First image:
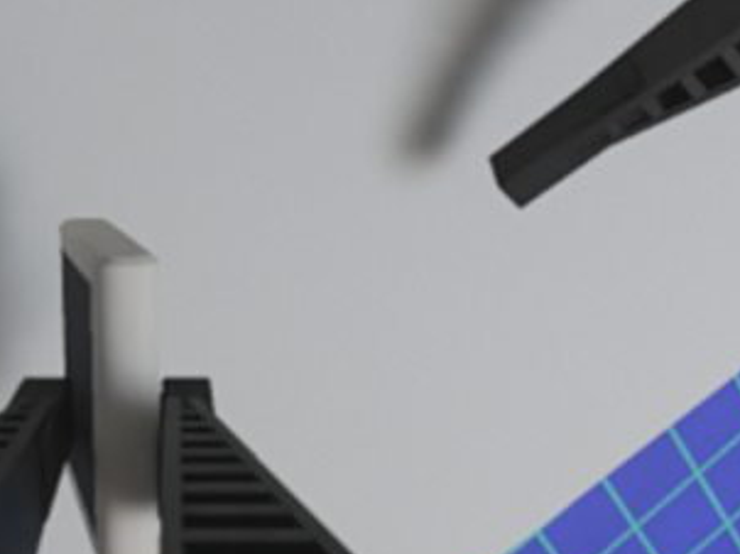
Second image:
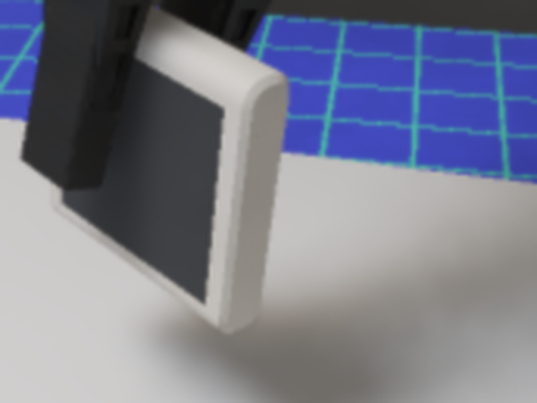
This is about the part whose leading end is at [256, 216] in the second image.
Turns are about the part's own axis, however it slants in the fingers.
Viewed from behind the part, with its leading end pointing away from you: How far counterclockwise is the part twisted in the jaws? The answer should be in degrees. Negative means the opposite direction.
-14
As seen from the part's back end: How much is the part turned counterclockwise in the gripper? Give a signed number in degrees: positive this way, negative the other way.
-14
